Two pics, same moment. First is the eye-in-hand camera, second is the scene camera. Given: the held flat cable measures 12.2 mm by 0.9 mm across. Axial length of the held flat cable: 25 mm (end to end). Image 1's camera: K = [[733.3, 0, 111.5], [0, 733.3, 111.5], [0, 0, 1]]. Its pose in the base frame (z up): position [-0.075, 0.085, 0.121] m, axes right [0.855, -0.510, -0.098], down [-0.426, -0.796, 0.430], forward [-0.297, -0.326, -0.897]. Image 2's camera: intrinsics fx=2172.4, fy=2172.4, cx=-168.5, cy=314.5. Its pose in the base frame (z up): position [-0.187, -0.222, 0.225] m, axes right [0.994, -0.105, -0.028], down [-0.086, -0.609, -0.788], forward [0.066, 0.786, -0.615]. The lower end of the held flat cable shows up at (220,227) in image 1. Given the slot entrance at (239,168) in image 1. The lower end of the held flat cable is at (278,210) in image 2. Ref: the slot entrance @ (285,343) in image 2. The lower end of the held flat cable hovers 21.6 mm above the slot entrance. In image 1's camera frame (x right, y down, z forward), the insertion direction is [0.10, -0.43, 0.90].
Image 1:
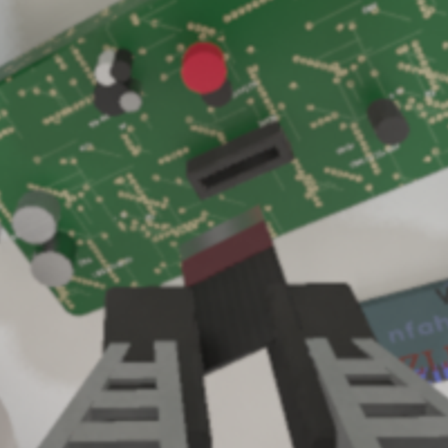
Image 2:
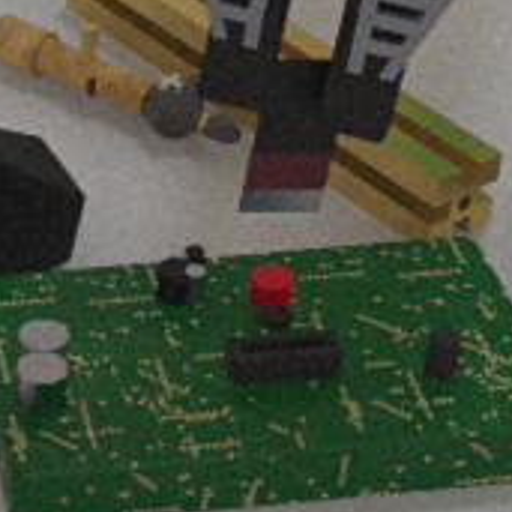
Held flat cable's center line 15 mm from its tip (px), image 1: (235,293)
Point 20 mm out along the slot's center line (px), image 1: (248,241)
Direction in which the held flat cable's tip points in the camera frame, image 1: [0.02, -0.36, 0.93]
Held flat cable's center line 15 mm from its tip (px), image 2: (298,123)
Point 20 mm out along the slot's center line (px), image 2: (299,237)
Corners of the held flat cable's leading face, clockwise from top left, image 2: (238,209), (317,209), (319,212), (239,212)
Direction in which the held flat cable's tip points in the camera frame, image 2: [-0.08, 0.81, 0.58]
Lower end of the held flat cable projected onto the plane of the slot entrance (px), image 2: (264,325)
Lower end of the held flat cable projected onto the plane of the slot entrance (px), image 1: (215,150)

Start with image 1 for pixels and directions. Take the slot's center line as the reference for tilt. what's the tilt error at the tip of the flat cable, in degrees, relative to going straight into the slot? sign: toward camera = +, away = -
-4°

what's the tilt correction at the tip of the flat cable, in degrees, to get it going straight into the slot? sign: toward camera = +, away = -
+4°

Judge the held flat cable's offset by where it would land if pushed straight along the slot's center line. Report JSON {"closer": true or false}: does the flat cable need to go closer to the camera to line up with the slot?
{"closer": false}

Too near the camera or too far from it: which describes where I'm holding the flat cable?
Too near the camera.

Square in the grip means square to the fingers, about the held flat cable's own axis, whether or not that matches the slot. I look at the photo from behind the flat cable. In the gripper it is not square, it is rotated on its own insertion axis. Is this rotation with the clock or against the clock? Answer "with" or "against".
against

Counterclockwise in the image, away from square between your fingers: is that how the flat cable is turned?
Yes

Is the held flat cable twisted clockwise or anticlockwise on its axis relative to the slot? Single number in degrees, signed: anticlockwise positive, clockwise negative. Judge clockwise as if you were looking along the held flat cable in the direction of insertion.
1

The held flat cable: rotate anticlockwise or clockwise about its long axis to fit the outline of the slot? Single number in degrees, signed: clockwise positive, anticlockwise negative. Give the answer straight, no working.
1

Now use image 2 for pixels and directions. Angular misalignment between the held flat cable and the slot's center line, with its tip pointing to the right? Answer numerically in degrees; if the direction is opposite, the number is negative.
-5
